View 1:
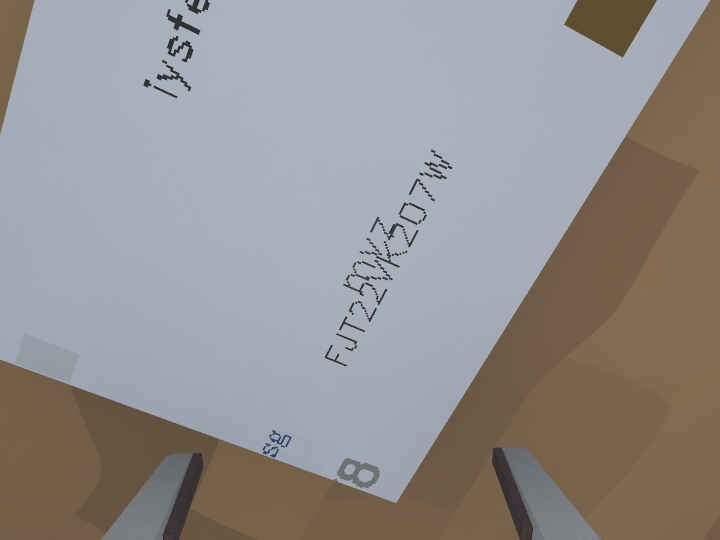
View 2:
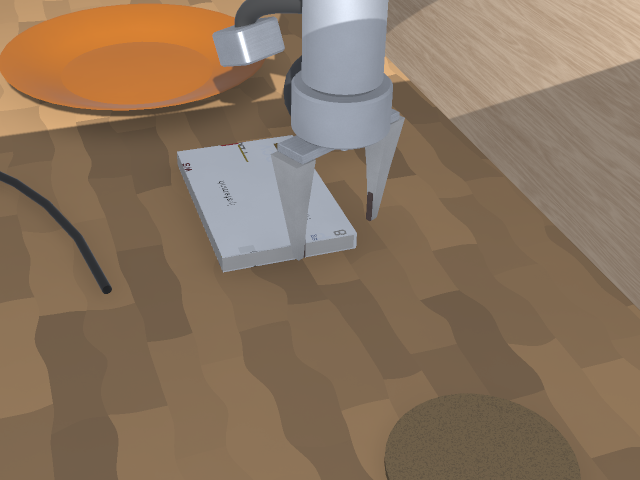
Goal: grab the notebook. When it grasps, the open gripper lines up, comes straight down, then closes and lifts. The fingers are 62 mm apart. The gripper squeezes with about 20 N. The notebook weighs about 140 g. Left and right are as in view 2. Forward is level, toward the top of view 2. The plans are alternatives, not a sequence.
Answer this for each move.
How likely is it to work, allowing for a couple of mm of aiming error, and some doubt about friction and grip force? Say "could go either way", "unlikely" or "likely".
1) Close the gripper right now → unlikely
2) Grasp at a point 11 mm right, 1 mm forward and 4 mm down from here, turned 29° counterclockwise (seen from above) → unlikely
